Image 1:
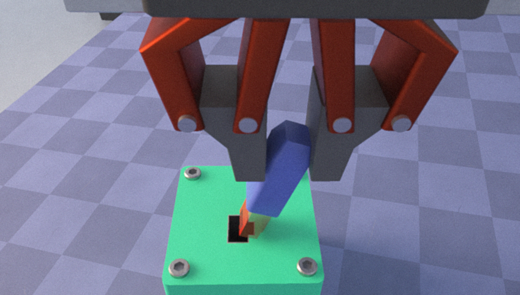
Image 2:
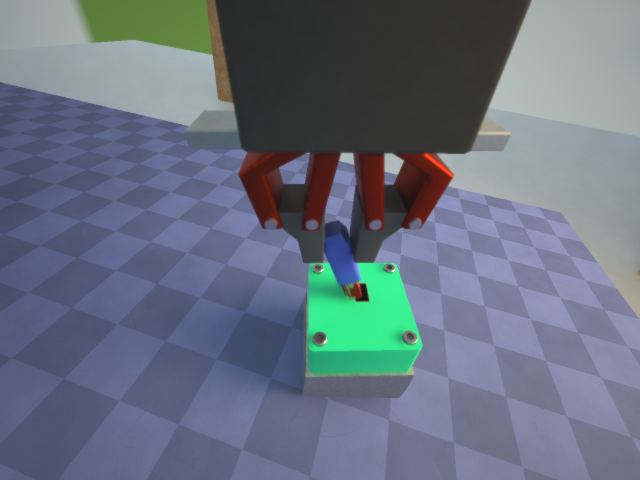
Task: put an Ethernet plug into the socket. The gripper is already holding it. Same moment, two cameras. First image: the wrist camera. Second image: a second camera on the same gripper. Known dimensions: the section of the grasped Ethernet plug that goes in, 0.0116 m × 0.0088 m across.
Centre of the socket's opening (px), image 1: [238, 228]
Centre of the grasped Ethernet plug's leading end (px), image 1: [248, 224]
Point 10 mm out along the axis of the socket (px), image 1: [237, 211]
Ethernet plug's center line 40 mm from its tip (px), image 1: [289, 147]
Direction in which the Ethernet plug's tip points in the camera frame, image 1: [-0.34, 0.71, 0.62]
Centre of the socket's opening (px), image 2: [361, 292]
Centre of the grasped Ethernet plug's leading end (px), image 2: [354, 290]
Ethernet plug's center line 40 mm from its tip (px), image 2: [335, 238]
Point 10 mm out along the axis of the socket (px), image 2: [363, 280]
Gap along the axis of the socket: 0.002 m
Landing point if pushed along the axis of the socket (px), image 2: [354, 292]
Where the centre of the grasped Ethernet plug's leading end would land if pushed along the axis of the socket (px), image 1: [248, 227]

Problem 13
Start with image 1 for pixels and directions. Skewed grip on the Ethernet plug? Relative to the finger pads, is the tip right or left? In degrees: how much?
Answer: Left, 19°

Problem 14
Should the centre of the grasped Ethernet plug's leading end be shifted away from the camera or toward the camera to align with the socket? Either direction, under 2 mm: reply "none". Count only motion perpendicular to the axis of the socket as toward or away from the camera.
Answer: none

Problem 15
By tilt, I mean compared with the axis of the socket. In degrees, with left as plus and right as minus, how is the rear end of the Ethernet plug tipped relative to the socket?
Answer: -19°

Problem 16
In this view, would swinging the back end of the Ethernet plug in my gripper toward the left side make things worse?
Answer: No
